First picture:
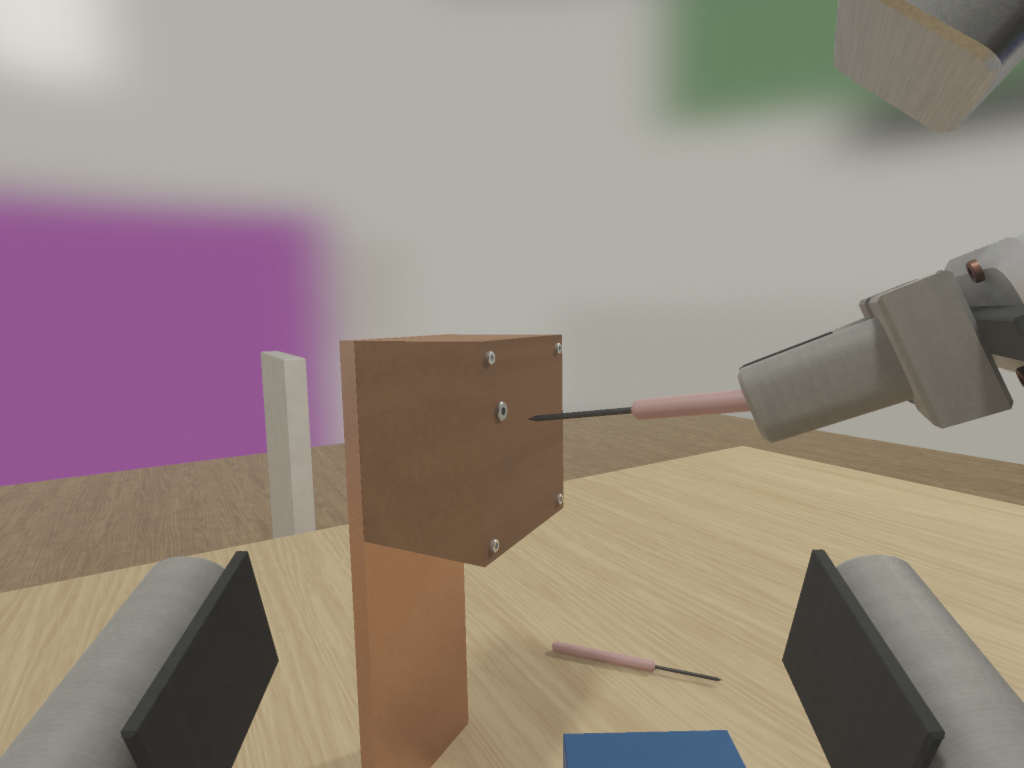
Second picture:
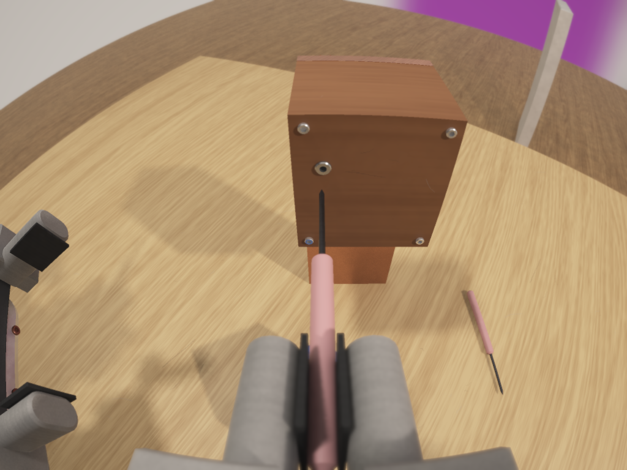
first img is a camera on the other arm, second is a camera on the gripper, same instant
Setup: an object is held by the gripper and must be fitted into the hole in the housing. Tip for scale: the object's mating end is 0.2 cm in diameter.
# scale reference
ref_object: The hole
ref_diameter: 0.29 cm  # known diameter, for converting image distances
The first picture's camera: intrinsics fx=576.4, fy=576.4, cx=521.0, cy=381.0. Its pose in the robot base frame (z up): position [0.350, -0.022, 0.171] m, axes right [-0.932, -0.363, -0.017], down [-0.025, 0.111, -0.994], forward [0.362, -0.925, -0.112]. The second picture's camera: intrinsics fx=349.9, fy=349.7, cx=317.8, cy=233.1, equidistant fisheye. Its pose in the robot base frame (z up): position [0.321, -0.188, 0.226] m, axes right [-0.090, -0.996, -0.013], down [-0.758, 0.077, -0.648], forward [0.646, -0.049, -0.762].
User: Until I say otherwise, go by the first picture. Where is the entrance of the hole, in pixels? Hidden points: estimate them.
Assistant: [503, 411]

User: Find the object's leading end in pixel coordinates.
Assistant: [528, 419]

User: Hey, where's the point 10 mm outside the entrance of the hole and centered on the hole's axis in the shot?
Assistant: [529, 413]

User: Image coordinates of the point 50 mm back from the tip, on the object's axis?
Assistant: [681, 405]

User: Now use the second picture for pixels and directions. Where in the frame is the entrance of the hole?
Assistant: [323, 169]

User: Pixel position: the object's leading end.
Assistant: [321, 189]

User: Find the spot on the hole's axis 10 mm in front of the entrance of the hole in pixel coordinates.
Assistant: [322, 186]

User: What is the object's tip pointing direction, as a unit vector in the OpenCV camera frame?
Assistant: [0.00, -0.66, 0.75]

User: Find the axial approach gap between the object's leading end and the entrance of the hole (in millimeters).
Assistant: 9.7 mm

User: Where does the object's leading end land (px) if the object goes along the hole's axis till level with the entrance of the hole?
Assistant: [321, 173]

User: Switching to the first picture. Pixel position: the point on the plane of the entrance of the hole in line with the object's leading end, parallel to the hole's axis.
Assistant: [502, 417]

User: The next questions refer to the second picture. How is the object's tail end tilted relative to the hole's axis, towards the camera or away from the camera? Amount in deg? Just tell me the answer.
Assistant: towards, 8°

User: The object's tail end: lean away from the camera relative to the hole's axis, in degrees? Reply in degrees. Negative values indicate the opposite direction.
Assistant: -8

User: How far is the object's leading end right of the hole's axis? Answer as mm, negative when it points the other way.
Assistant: -0.4

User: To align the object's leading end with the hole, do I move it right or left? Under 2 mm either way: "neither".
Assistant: neither

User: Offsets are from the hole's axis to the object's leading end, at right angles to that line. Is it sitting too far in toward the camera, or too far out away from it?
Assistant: Too far out away from it

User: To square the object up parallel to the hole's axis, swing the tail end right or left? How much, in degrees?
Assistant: left, 1°

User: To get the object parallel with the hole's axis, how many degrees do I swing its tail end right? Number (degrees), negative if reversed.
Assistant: -1

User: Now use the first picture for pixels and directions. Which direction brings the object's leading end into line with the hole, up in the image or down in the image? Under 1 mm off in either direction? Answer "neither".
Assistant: up

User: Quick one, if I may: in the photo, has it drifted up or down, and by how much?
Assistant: Down, 2.0 mm
